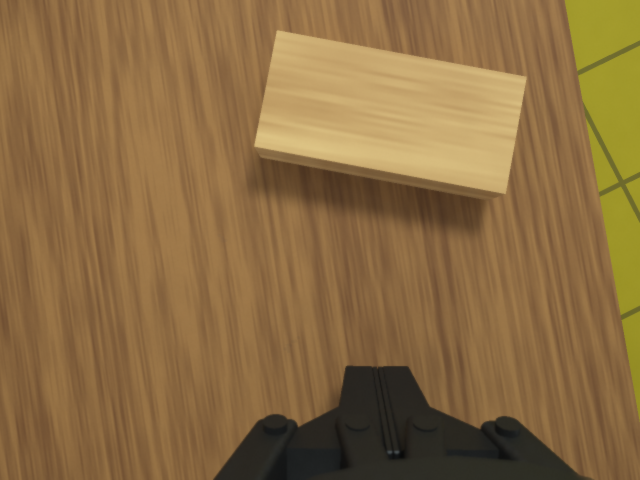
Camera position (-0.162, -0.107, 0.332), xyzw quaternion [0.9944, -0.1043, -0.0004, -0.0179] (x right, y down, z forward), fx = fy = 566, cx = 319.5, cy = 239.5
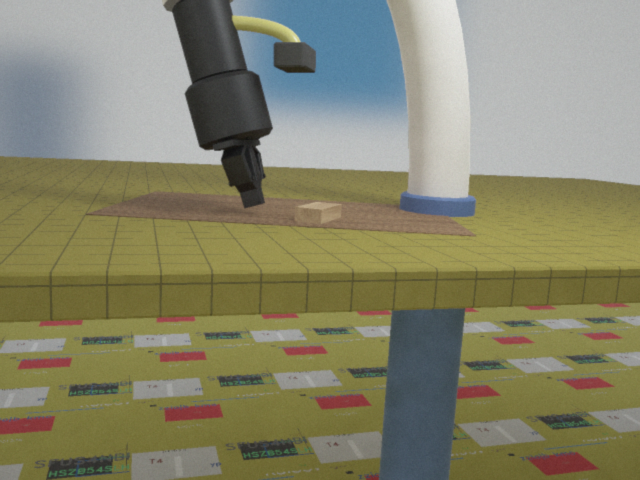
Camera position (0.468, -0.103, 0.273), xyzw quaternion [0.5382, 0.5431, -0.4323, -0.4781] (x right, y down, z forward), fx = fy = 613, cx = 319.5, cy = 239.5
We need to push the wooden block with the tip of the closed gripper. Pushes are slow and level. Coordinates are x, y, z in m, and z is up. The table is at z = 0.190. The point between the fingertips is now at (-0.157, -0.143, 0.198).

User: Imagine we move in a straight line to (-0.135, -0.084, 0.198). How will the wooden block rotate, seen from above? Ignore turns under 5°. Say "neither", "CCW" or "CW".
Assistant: CCW

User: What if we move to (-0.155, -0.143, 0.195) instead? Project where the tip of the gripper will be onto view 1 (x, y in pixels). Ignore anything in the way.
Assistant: (380, 398)
